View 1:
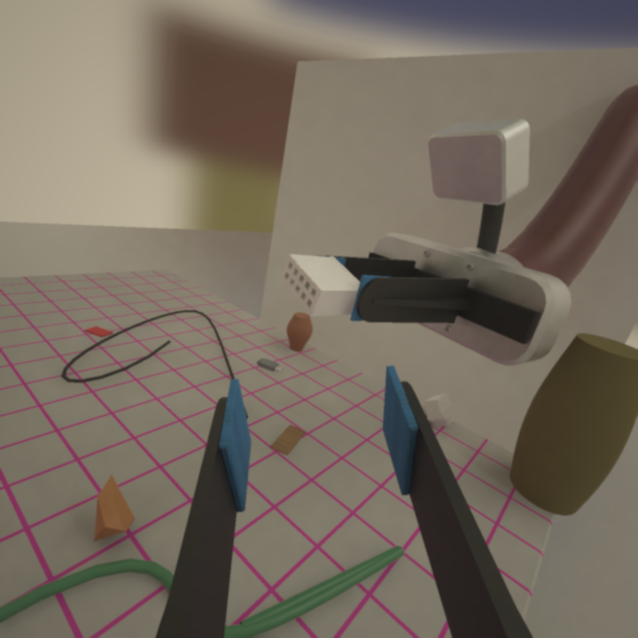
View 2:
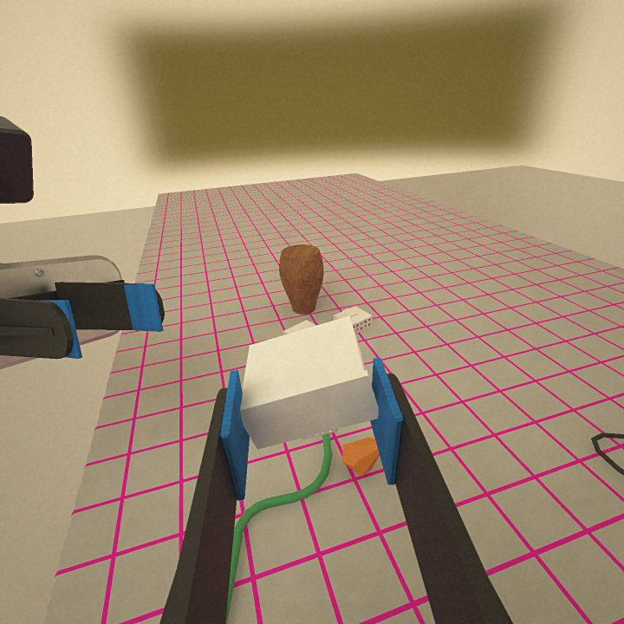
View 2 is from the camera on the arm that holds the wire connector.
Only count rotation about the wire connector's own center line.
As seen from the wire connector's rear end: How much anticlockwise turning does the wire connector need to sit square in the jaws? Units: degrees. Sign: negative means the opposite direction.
-15
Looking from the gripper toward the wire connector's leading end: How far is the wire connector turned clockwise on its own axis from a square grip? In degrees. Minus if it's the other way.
-15
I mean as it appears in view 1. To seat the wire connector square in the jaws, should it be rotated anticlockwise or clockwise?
anticlockwise
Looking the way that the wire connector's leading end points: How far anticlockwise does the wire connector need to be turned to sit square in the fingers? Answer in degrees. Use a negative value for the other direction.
-15
